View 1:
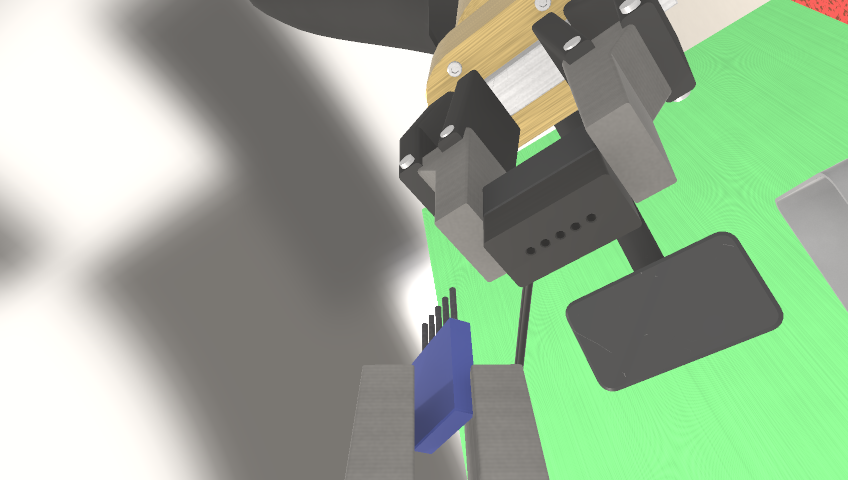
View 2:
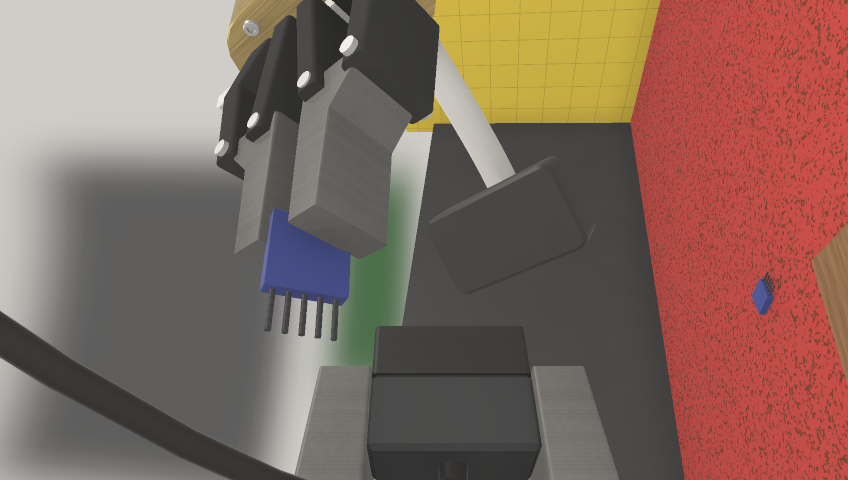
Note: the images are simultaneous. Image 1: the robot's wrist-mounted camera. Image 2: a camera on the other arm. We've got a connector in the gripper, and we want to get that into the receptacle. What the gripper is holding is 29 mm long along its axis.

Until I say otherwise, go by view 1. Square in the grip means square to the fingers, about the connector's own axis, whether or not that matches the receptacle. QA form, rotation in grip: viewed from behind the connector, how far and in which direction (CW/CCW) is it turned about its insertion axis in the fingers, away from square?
24° CW

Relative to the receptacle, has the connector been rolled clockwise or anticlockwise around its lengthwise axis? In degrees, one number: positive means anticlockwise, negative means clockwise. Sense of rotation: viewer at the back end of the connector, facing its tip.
26

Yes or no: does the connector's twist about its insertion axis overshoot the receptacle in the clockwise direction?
No

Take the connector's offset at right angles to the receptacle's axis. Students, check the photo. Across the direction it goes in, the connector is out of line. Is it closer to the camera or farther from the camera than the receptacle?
Farther

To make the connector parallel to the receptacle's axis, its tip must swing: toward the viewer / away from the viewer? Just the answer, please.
away

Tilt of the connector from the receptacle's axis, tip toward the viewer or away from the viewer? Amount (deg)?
toward, 11°

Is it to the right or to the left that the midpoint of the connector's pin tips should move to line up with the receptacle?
right
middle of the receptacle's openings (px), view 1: (560, 235)
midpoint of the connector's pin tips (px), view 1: (438, 307)
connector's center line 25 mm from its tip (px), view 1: (442, 414)
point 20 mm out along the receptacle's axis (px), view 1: (574, 301)
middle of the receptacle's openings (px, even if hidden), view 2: (448, 347)
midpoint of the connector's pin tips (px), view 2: (301, 335)
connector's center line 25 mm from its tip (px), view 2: (310, 234)
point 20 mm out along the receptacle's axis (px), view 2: (445, 271)
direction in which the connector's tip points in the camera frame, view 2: [0.04, 0.84, -0.54]
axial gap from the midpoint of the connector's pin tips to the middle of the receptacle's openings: 0.4 cm
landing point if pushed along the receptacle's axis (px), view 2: (298, 350)
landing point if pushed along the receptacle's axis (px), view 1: (439, 296)

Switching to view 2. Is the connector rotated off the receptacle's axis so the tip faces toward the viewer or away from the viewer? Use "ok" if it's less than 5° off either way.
away

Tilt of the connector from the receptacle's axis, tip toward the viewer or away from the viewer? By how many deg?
away, 11°

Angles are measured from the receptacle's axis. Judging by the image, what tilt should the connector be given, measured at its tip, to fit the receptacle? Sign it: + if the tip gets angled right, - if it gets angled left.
-4°

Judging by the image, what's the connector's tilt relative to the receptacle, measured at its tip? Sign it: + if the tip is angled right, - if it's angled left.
4°
